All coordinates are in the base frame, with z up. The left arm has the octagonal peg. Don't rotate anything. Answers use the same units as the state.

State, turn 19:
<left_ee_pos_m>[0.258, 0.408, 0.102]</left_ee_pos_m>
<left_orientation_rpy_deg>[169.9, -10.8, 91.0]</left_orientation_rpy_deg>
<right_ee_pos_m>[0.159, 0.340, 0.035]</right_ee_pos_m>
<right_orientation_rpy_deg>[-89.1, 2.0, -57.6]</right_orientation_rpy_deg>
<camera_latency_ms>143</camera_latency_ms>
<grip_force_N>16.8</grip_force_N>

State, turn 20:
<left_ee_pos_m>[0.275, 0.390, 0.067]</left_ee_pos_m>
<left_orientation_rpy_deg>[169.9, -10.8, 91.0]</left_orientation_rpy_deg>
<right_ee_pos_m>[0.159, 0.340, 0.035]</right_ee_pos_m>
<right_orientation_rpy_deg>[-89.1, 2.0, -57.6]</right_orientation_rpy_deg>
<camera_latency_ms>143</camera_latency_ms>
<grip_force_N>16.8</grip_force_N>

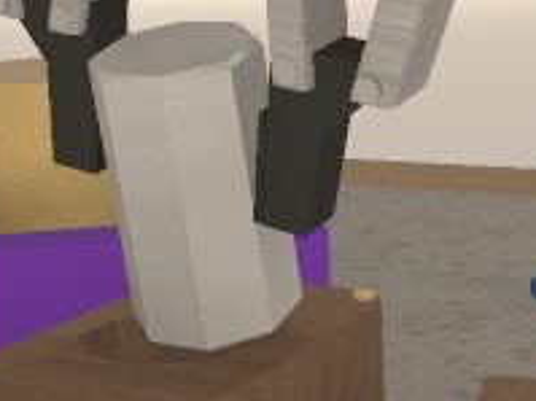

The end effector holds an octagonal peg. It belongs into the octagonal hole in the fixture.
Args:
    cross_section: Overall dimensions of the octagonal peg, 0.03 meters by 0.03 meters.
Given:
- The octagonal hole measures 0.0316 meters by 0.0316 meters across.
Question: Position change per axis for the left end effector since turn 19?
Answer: [0.017, -0.018, -0.035]
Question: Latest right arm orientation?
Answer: [-89.1, 2.0, -57.6]
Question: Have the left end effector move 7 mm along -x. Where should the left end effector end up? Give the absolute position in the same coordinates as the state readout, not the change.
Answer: [0.268, 0.390, 0.067]
